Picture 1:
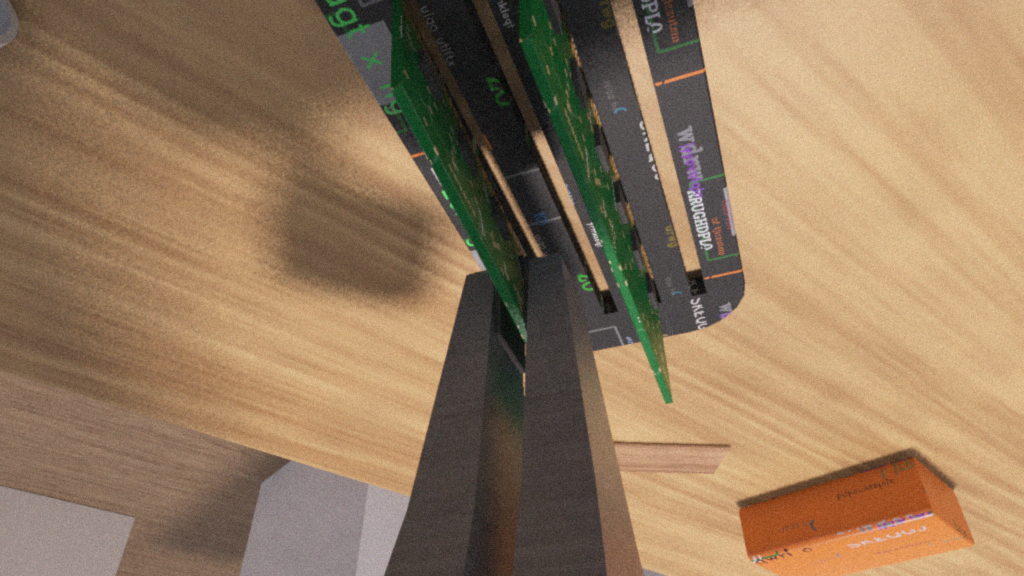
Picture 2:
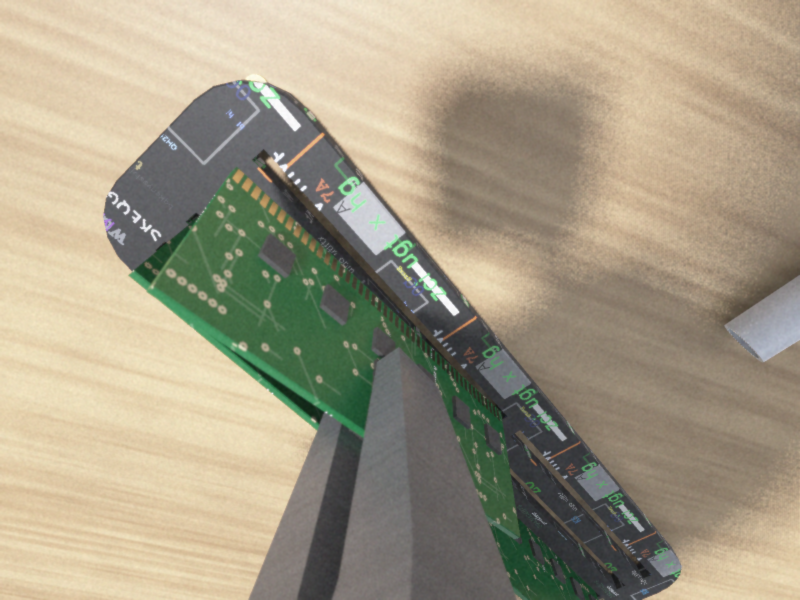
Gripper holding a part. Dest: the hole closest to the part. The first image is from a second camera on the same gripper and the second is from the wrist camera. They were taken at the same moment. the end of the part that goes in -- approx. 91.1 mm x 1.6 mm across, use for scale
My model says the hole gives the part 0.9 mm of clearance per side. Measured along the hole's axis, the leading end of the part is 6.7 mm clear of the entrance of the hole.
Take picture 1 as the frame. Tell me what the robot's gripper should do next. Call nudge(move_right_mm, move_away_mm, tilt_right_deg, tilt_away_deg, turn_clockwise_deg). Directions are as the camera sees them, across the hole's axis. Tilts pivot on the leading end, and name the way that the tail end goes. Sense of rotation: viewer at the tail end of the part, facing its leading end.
nudge(-0.6, -1.7, -7, 12, 0)
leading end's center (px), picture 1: (504, 221)
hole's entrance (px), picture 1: (501, 190)
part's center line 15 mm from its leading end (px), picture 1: (514, 268)
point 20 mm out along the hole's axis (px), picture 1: (500, 267)
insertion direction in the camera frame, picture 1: [0.00, -0.78, 0.63]
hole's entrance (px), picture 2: (399, 308)
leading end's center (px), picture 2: (395, 317)
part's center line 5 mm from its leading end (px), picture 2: (394, 333)
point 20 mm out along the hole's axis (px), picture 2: (402, 356)
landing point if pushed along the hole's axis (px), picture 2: (395, 303)
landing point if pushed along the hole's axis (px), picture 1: (504, 197)

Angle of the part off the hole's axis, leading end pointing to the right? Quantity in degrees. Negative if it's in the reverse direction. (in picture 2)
4

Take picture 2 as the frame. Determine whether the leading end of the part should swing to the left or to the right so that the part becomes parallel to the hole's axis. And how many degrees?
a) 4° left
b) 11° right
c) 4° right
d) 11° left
a
